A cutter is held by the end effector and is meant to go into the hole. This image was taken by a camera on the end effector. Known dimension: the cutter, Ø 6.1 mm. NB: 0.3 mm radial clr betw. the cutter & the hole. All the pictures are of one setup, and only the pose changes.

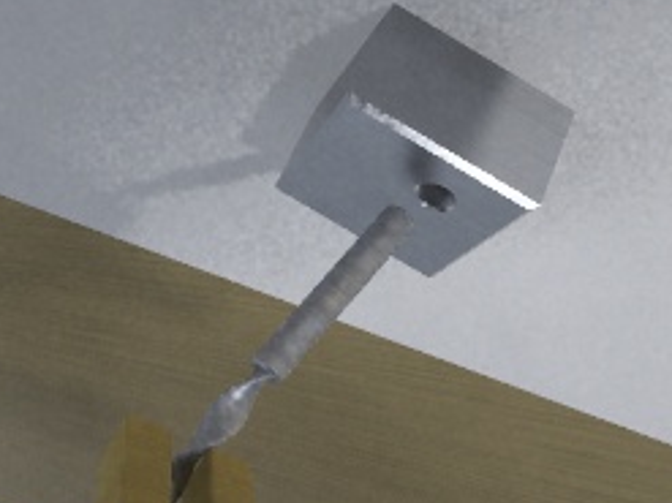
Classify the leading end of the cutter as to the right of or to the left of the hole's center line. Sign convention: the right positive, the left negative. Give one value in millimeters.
-3.8

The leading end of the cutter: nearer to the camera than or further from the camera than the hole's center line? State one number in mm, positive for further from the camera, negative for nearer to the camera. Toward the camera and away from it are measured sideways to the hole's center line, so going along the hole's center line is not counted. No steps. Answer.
1.6

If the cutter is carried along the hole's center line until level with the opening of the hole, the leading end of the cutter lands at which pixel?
[411, 194]

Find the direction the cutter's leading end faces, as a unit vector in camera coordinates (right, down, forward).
[0.66, -0.71, 0.24]

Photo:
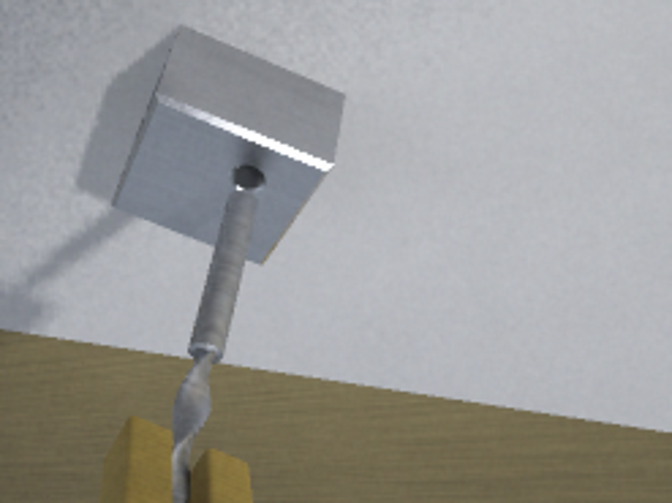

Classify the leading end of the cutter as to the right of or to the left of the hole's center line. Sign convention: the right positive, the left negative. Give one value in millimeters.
0.2

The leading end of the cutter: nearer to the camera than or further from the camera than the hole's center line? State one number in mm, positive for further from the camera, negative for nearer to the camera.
-0.1

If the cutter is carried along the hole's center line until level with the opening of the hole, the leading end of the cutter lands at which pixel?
[248, 178]

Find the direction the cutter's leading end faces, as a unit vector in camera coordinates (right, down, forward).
[0.22, -0.79, 0.58]

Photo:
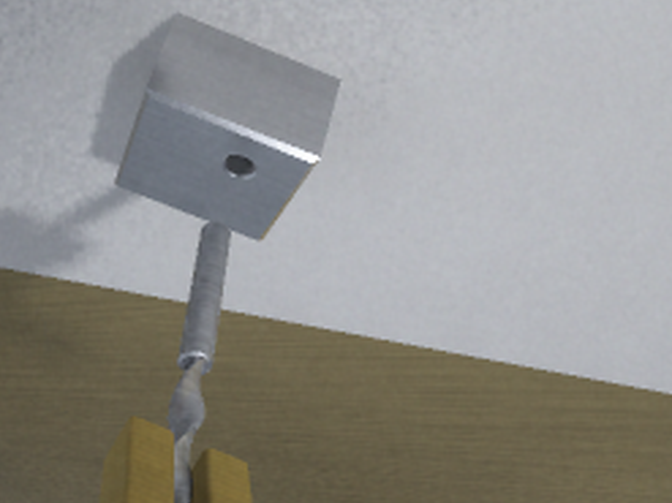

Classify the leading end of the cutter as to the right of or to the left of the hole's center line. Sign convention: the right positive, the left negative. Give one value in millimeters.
-0.5

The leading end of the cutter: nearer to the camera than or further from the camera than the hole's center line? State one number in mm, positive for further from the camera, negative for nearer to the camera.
5.9

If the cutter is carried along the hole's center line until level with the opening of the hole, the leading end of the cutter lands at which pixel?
[231, 182]

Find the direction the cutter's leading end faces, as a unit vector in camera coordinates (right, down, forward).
[0.14, -0.68, 0.72]

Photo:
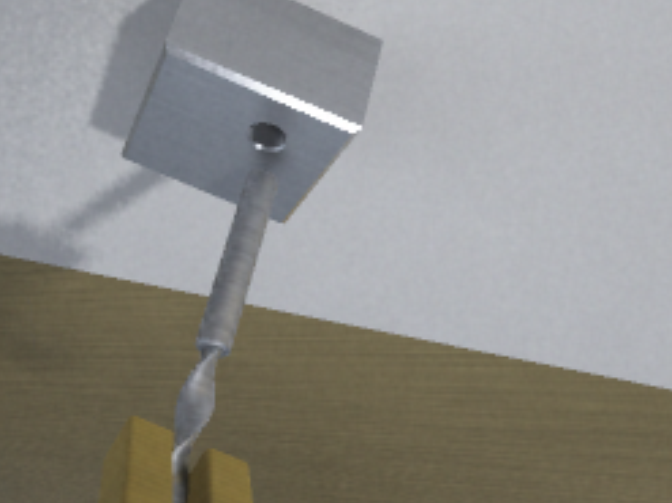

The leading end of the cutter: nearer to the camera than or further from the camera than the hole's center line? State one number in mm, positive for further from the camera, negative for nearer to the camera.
8.3

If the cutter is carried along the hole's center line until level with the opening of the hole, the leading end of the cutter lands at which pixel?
[266, 167]

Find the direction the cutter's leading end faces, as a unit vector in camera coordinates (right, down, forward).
[0.28, -0.85, 0.45]

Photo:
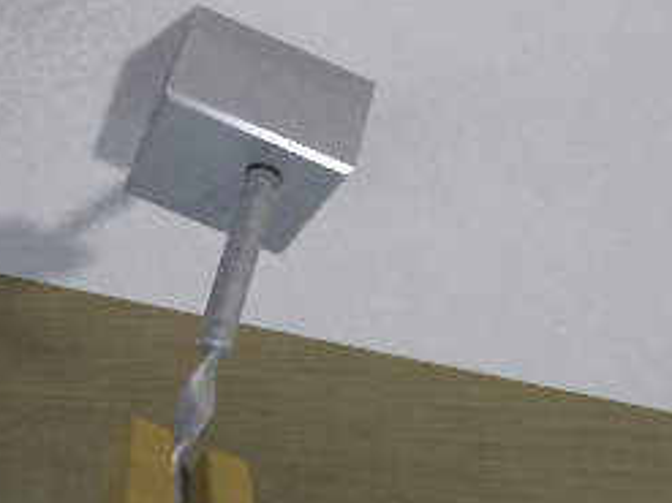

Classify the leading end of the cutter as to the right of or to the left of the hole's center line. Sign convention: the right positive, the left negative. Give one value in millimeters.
0.0

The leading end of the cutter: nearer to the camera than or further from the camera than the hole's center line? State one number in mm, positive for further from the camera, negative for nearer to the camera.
0.0

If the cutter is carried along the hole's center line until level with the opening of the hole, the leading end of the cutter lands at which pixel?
[263, 176]

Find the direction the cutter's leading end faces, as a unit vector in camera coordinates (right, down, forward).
[0.28, -0.85, 0.45]

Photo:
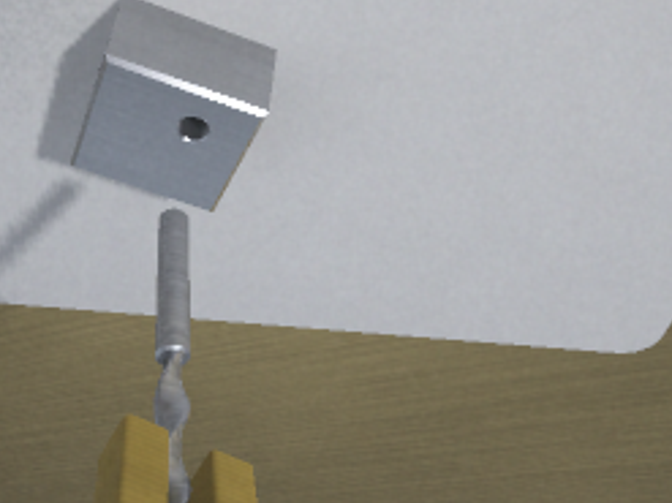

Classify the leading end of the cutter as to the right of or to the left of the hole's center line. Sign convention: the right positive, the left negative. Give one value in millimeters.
-0.3

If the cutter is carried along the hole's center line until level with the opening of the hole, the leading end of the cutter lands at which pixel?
[191, 129]

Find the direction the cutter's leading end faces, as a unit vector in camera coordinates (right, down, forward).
[0.01, -0.72, 0.69]

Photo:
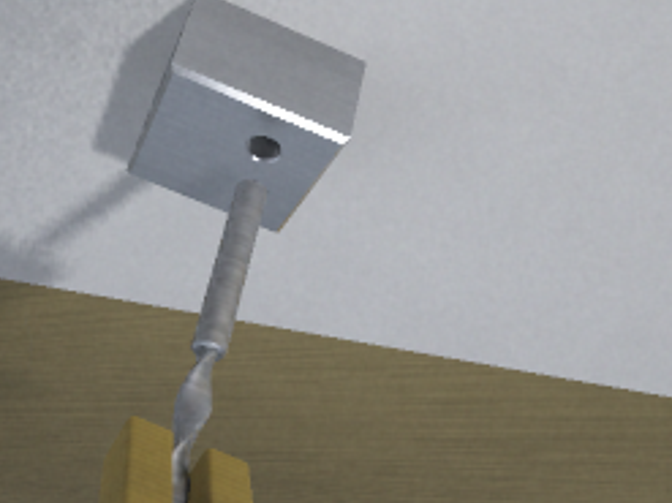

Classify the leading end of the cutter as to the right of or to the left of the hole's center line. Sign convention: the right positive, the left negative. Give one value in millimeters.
-0.1

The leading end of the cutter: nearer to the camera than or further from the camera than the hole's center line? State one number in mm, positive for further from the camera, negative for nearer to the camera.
0.2

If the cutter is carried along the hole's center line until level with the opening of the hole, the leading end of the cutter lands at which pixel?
[262, 150]

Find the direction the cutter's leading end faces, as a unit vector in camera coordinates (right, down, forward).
[0.25, -0.82, 0.52]
